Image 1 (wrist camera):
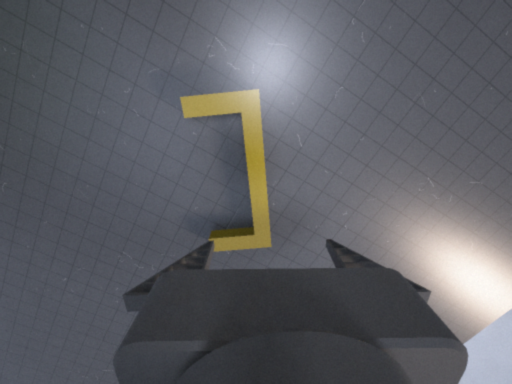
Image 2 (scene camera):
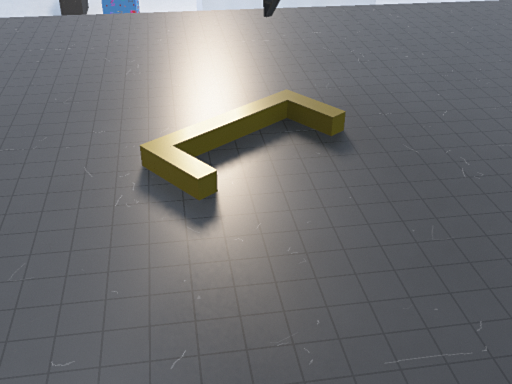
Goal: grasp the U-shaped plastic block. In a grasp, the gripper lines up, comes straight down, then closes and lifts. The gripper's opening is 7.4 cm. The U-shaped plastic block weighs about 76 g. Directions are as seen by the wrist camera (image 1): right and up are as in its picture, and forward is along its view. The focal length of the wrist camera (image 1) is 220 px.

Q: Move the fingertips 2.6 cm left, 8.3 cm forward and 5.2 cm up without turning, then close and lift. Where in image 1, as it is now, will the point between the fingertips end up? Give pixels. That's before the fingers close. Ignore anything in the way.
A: (239, 174)

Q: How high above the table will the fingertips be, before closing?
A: 1.0 cm

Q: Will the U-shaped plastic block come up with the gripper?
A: Yes

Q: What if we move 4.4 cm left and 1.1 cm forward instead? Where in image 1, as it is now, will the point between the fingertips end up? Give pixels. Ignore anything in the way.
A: (207, 239)

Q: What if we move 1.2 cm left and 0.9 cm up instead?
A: (251, 229)

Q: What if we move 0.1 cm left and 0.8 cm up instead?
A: (268, 230)

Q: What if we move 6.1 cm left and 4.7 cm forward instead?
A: (197, 230)

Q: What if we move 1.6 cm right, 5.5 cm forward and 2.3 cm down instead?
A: (283, 253)

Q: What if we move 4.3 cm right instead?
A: (335, 243)

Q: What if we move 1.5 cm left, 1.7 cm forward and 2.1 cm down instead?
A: (248, 266)

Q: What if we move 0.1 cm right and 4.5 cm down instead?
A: (271, 311)
